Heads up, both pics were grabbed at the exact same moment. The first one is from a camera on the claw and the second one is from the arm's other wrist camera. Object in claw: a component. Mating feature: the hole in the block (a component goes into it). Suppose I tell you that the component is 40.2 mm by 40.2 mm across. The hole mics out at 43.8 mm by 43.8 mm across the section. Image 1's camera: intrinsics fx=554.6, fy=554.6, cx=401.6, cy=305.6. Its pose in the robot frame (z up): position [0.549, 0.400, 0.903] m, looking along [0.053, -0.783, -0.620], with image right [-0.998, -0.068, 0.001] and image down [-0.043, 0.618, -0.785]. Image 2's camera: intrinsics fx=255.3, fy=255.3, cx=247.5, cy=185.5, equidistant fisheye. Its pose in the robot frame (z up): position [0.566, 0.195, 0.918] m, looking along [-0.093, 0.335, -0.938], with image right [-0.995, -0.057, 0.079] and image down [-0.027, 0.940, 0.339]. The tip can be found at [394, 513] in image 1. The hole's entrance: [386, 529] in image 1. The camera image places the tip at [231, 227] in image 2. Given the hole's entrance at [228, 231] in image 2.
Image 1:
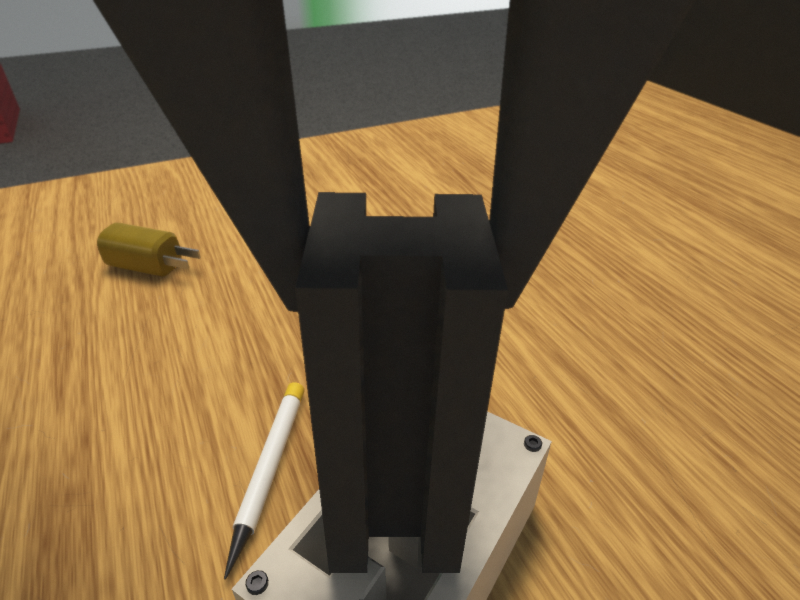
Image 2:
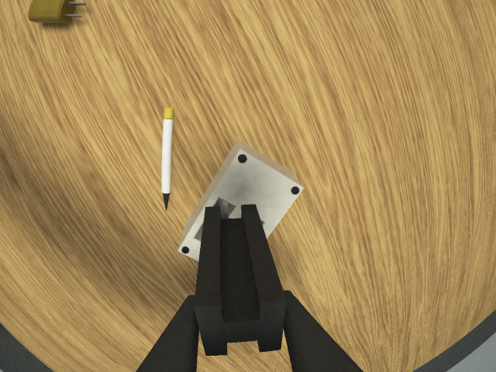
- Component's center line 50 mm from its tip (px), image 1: [397, 413]
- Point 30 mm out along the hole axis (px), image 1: [384, 476]
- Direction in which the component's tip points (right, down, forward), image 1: [-0.02, 0.79, 0.61]
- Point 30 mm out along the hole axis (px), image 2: [229, 251]
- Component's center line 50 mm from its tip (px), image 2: [235, 263]
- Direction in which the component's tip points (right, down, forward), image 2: [-0.10, -0.33, 0.94]
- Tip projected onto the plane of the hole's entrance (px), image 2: [231, 226]
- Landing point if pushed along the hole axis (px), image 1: [394, 517]
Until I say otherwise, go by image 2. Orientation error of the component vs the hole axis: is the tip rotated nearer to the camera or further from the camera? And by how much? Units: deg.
Further, 1 degree
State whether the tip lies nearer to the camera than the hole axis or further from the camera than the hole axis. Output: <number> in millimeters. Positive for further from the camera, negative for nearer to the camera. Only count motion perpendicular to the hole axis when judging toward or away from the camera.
-4.5
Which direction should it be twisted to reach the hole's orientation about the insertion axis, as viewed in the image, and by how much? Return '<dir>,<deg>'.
clockwise,34
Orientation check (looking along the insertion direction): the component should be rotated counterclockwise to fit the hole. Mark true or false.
False
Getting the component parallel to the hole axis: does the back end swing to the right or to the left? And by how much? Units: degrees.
Left, 1 degree
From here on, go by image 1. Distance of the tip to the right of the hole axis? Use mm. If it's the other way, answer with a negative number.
2.9
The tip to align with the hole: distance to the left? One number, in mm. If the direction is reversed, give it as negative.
2.9
